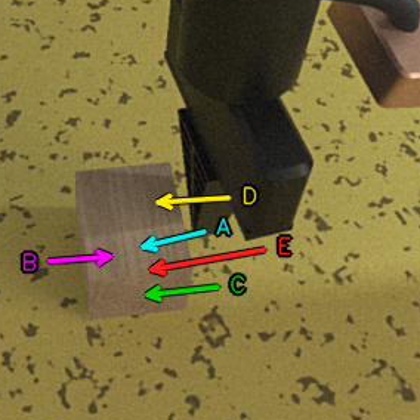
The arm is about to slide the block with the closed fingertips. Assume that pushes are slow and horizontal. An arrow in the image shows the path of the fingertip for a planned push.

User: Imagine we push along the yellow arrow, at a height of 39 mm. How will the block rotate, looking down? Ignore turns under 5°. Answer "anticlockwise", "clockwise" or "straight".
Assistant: anticlockwise
